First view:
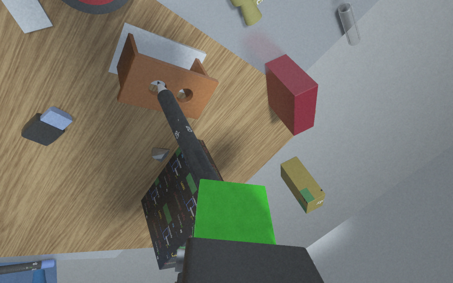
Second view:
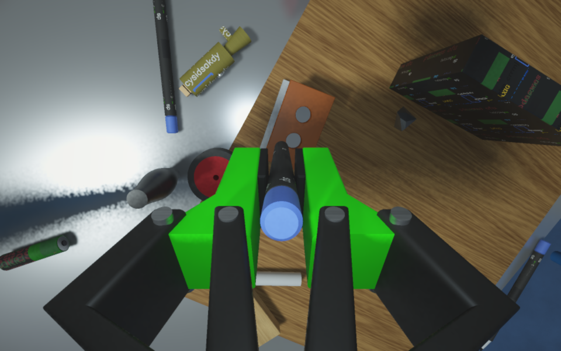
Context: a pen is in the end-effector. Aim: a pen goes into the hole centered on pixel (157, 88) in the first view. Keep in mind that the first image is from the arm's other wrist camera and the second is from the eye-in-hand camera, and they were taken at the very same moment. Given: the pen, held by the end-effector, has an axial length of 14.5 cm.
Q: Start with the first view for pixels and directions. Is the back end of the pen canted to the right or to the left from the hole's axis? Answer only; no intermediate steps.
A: right
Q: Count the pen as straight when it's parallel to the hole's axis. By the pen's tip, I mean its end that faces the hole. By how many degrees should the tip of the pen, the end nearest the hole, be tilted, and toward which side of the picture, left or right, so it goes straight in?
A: 4° to the right
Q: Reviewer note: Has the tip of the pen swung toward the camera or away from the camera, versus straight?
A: The tip has swung 4° away from the camera.
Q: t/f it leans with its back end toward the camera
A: true
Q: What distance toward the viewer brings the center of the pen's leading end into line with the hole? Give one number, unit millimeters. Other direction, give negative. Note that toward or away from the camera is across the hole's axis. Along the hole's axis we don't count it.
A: -10
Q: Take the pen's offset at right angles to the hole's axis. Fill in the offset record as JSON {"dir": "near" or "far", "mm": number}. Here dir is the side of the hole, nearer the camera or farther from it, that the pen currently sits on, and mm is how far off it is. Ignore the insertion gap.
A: {"dir": "near", "mm": 10}
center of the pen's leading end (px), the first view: x=158, y=82
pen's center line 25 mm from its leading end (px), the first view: x=168, y=102
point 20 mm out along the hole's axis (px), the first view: x=163, y=106
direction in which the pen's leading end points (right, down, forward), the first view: [-0.40, -0.62, 0.68]
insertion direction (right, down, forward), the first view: [-0.35, -0.69, 0.64]
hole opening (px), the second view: x=293, y=141
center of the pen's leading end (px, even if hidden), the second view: x=281, y=144
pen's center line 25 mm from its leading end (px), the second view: x=281, y=149
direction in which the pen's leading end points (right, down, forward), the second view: [0.00, -0.22, 0.97]
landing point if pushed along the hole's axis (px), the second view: x=280, y=143
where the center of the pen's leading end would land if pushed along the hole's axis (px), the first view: x=155, y=75
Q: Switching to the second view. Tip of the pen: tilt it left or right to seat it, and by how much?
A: Left by 5°
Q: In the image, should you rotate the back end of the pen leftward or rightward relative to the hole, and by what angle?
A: Rightward, 5°
